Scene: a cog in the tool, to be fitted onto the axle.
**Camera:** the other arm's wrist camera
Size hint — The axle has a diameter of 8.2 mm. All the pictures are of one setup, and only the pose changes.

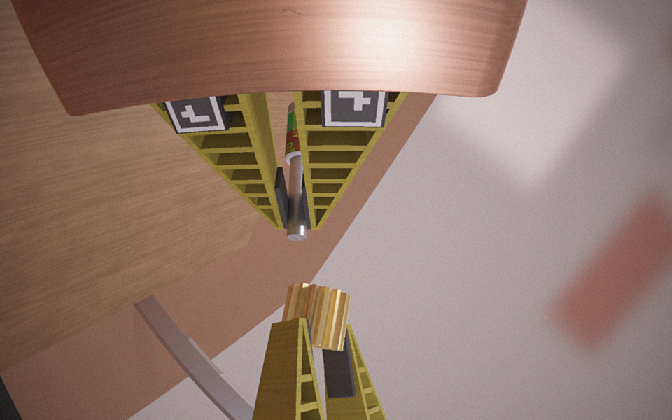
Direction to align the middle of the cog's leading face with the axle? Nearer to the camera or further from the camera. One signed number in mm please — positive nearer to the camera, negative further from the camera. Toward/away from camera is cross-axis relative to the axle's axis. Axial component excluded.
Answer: -6.4

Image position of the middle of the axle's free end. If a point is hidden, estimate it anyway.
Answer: (296, 237)

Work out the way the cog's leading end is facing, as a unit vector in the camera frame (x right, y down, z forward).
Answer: [0.15, -0.88, 0.45]

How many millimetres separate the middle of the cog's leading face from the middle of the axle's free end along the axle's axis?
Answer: 24.5 mm

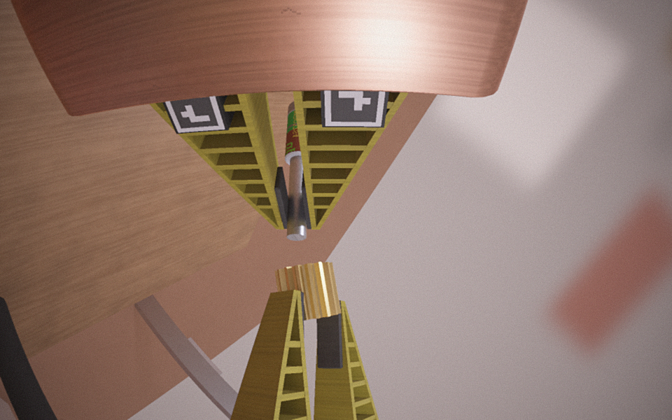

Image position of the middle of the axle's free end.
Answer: (296, 237)

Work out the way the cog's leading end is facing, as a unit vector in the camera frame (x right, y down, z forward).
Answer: [-0.17, -0.95, 0.26]

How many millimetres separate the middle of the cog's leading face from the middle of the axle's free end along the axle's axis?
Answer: 13.0 mm

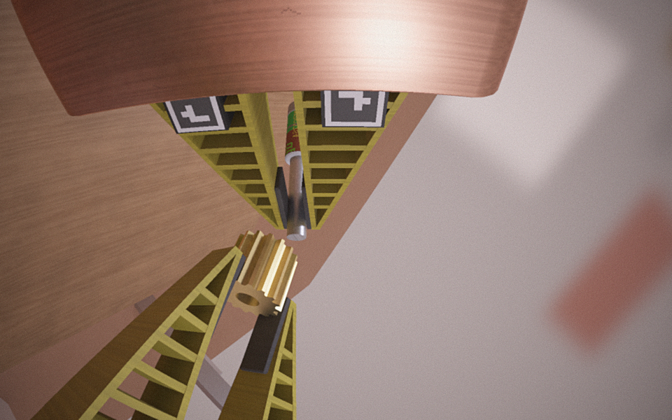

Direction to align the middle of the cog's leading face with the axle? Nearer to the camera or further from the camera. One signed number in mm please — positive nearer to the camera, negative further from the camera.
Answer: -13.2

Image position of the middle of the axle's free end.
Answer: (296, 237)

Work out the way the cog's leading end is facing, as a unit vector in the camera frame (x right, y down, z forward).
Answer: [0.20, -0.70, 0.68]

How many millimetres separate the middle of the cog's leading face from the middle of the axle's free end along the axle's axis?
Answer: 10.9 mm

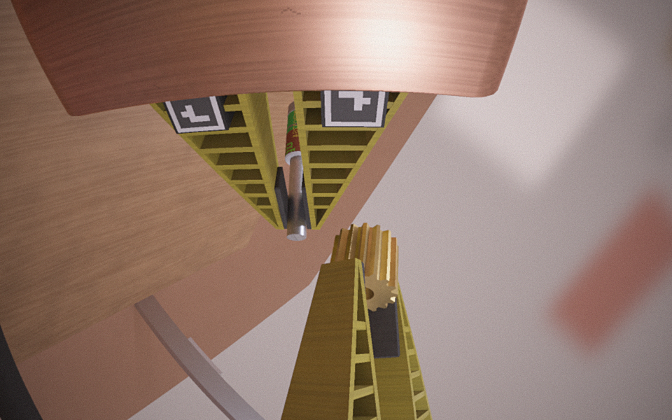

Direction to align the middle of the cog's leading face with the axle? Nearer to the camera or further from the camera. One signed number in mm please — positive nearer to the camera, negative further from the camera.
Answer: -16.1

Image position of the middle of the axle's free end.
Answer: (296, 237)

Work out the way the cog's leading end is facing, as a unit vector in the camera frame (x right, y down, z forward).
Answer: [0.14, -0.68, 0.72]

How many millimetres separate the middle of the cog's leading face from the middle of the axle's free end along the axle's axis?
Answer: 9.6 mm

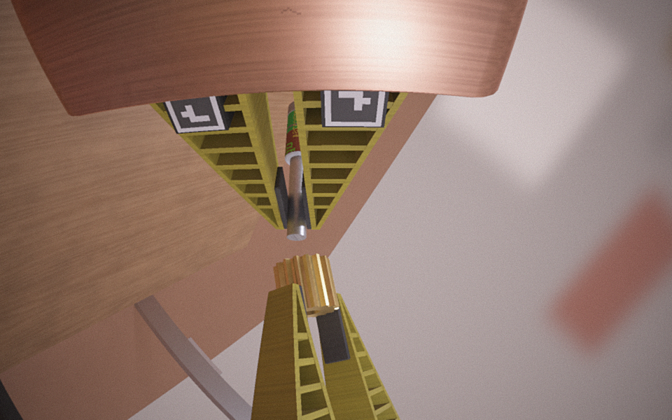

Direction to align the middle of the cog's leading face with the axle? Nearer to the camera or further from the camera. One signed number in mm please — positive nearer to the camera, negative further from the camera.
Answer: 2.9

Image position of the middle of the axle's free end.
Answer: (296, 237)

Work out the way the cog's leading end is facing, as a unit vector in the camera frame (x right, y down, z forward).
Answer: [-0.20, -0.86, 0.46]

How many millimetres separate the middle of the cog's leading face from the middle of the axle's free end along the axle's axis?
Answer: 11.1 mm

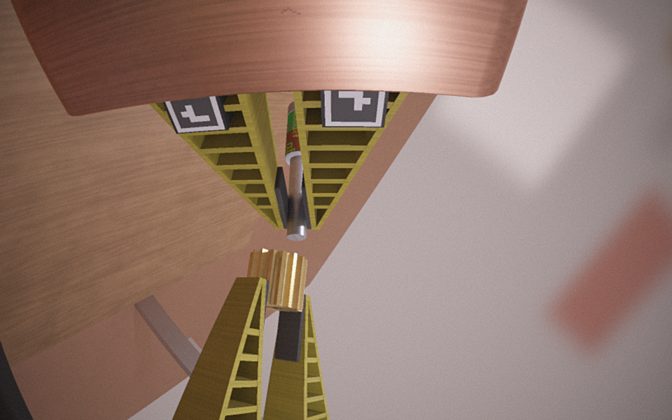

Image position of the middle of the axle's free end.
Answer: (296, 237)

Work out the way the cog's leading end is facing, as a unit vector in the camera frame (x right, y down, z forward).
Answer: [0.07, -0.91, 0.41]

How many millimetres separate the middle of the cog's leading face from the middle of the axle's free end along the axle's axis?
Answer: 9.0 mm

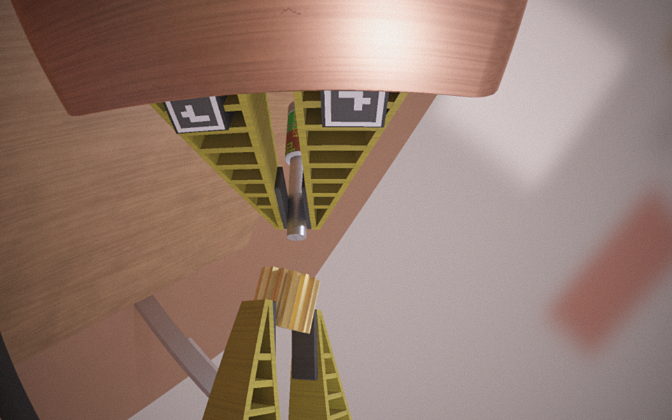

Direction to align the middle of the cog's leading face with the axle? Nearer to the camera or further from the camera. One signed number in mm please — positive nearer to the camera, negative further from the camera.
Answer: -3.0

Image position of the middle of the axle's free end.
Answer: (296, 237)

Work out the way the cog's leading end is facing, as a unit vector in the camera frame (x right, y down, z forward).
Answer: [0.19, -0.90, 0.40]

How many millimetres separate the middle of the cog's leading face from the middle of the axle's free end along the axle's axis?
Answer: 17.3 mm

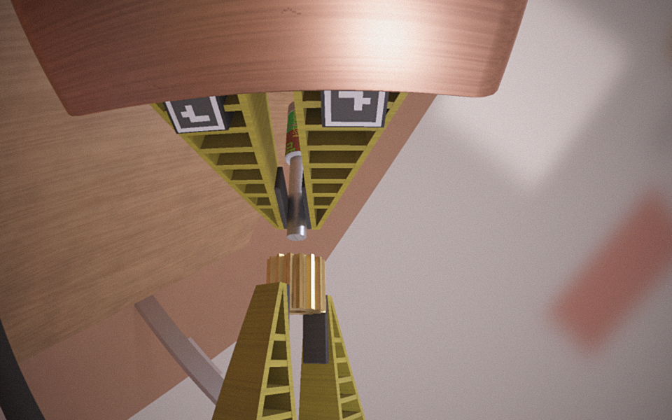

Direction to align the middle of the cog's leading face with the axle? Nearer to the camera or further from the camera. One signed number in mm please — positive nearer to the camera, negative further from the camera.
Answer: 0.0

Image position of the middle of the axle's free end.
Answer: (296, 237)

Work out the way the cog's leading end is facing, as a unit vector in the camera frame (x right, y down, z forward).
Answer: [-0.03, -0.91, 0.42]

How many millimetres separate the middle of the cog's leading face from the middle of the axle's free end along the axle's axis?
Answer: 10.5 mm
